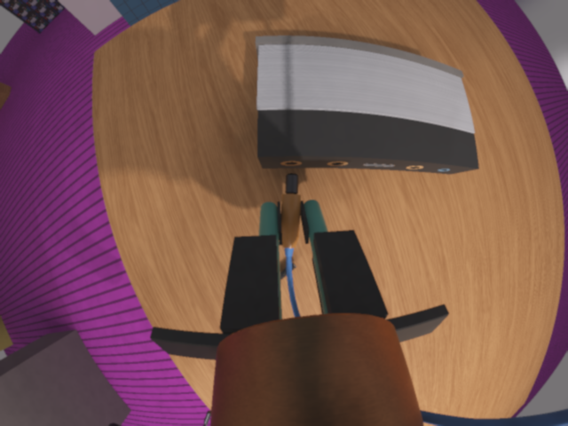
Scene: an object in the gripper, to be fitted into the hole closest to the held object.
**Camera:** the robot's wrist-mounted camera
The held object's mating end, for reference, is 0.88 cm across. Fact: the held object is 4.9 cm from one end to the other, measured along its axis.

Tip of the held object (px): [292, 174]
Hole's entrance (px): [291, 163]
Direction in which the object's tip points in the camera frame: [0.04, -1.00, 0.00]
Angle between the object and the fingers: 56°
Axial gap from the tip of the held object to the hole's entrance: 8.5 mm
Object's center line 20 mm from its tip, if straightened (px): [292, 203]
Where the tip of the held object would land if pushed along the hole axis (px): [292, 161]

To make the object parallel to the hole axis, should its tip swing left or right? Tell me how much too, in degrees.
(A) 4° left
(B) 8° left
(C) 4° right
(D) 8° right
A

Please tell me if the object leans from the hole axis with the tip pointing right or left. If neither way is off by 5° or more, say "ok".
ok

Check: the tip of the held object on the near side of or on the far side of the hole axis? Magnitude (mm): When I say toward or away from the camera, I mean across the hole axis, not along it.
Unclear from this view: probably between 11.0 mm to the near side and 4.0 mm to the far side. A closer look or another angle would help.
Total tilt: 4°
